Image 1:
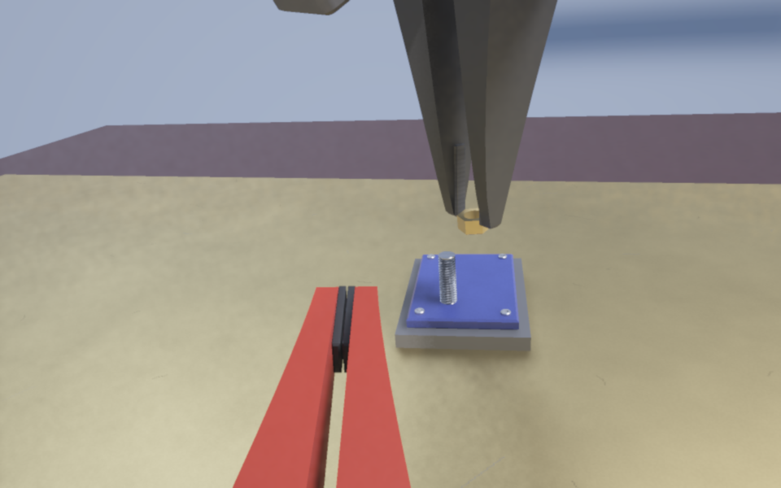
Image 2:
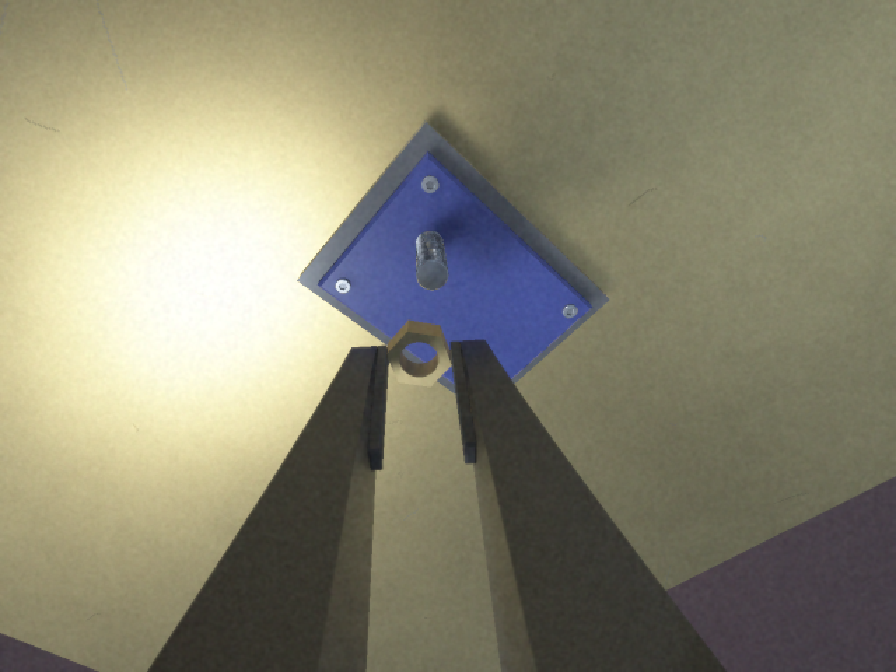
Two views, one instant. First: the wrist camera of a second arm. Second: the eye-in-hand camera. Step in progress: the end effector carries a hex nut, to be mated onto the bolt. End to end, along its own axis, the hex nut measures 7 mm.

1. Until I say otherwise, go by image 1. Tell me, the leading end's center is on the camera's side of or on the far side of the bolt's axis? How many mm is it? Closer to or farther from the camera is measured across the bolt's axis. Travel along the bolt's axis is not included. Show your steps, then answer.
Image 1: leading end at (474, 228), bolt at (446, 254)
Image 2: leading end at (419, 346), bolt at (432, 275)
Let g be the gap along the axis, d the offset away from image 1's camera, and s the offset to the right in image 1
s ≈ 12.8 mm
In image 1 it looks 11.4 mm out along the axis: 0.9 g + 0.43 d - 0.01 s = 11.4
In image 2 it looks -4.2 mm across the axis (right is positive): 0.74 d - 0.67 s = -4.2
Solving: g = 10.0 mm, d = 5.9 mm
Answer: Far side, 5.9 mm
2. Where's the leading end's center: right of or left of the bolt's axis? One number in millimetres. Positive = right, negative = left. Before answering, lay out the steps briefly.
Leading end at (474, 228), bolt at (446, 254)
Gap along the axis ≈ 10.0 mm
Pushed straight on, it lands at (474, 248)
Its miss has a component of 28.4 px right
Scale that way ≈ 2.22 px/mm
Offset = 28.4 / 2.22 = 12.8 mm
Answer: 12.8
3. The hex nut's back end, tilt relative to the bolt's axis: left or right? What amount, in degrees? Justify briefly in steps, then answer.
Leading end at (474, 228)
10 mm back along its center line: (473, 208)
If it were straight, that would be at (474, 207)
The difference has a component of 1.0 px left
At about 2.28 px/mm, that's 1.0 / 2.28 = 0.4 mm
Its back end leans asin(0.4 / 10) = 2° that way, so its leading end points right
Answer: Left, 2°
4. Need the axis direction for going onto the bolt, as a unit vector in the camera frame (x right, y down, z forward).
[0.08, 0.91, 0.40]
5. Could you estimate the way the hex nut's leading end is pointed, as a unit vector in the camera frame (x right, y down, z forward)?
[0.13, 0.88, 0.46]
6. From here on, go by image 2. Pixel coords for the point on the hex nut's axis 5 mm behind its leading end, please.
(419, 356)
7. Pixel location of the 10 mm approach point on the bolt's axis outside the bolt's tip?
(433, 292)
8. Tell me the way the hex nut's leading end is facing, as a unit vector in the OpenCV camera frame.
[-0.03, -0.42, 0.91]
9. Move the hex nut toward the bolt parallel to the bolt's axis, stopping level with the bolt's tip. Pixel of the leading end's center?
(419, 326)
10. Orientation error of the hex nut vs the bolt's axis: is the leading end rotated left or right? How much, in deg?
Right, 1°
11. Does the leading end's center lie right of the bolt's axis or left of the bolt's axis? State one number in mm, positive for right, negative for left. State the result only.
-3.7
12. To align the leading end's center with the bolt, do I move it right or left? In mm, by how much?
Right, 3.7 mm
